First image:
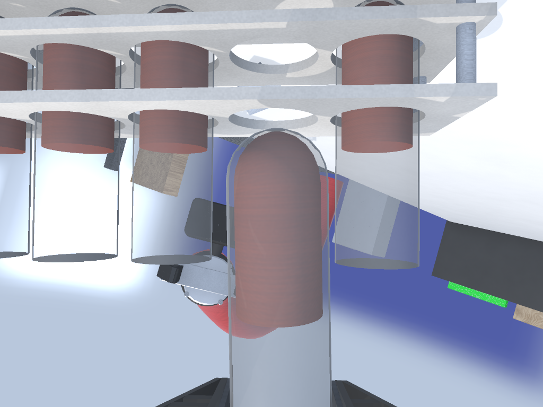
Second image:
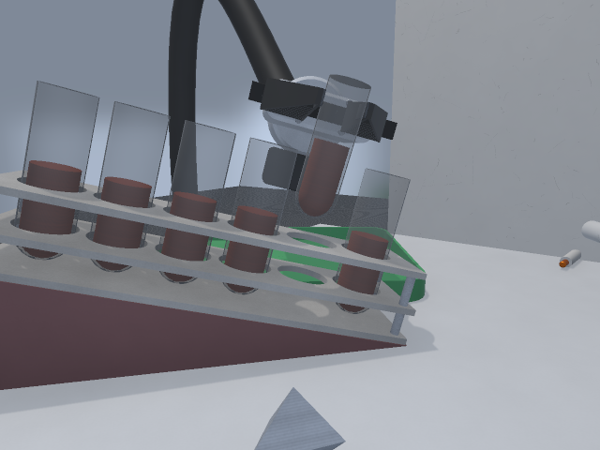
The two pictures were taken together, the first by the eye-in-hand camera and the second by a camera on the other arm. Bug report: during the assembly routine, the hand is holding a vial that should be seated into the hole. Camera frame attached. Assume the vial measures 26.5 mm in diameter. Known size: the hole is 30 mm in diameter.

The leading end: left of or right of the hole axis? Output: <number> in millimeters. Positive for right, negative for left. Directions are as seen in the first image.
1

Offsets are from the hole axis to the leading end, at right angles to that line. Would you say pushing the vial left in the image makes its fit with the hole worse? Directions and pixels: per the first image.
No

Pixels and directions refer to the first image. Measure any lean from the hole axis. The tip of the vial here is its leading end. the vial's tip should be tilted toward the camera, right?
no

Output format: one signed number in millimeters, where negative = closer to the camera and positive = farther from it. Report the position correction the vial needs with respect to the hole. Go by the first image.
28

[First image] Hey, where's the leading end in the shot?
[276, 129]

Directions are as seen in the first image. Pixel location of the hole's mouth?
[273, 120]

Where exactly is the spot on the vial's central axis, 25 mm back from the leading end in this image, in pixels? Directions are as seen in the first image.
[277, 225]

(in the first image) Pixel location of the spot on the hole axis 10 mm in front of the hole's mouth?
[273, 150]

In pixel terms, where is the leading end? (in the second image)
[310, 216]

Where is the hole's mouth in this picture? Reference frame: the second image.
[311, 239]

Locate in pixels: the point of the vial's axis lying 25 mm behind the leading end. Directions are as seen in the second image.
[321, 178]

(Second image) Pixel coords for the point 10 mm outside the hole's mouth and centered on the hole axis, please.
[316, 223]

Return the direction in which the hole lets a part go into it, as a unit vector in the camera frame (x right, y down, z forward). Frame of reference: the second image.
[-0.25, 0.96, 0.14]

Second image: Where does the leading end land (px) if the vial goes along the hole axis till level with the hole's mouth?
[306, 230]

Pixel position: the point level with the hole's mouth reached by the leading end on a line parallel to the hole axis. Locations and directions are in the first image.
[276, 94]
